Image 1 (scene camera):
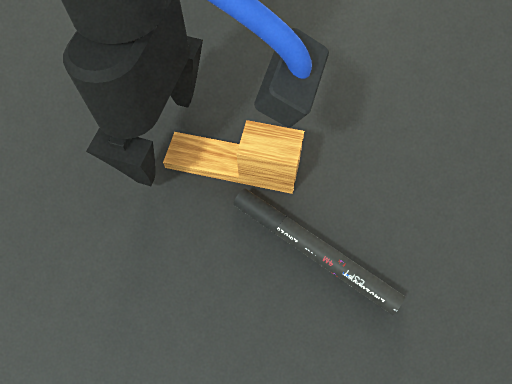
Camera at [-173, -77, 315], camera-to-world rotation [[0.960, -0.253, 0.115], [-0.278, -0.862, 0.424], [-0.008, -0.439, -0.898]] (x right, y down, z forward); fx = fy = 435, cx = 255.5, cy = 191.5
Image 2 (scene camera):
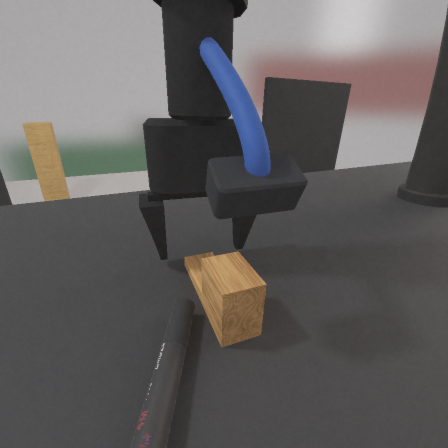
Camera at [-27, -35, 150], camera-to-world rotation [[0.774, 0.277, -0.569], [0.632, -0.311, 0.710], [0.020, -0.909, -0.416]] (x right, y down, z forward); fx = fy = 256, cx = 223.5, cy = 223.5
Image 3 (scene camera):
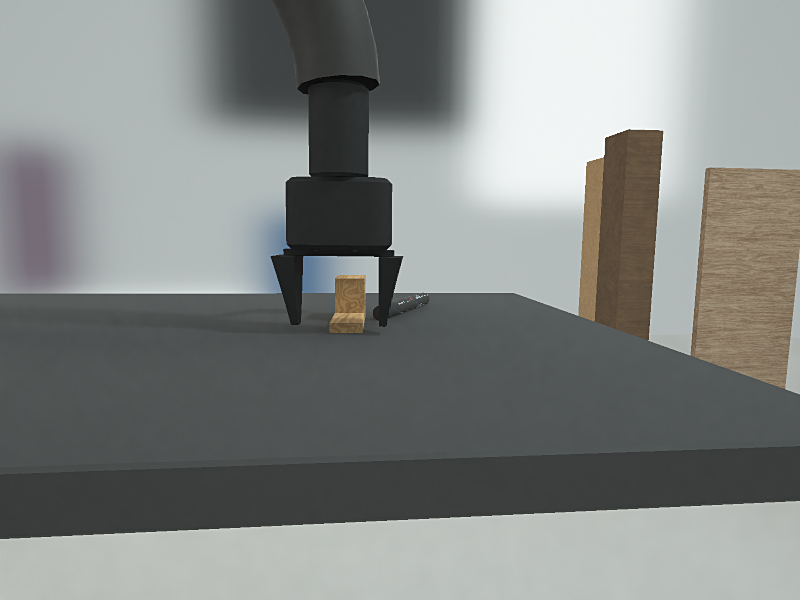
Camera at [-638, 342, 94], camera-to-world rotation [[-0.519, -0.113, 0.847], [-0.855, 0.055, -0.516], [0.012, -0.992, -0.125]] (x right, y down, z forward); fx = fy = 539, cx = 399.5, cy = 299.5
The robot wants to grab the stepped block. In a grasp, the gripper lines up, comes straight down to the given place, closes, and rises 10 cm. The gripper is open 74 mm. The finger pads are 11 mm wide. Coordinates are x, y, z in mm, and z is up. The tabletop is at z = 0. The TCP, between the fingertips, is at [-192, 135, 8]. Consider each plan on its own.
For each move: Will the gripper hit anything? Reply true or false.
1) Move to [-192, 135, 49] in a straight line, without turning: false
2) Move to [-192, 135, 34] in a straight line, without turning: false
